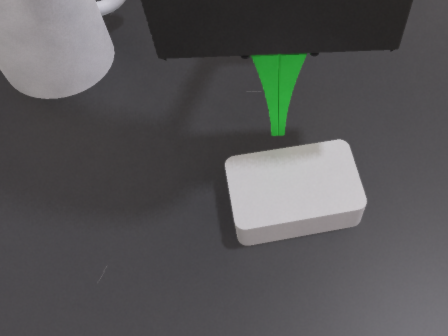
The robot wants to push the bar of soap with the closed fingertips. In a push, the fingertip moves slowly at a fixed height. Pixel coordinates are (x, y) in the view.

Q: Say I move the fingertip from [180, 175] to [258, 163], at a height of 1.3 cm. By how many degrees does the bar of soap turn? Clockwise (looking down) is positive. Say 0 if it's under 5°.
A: 15
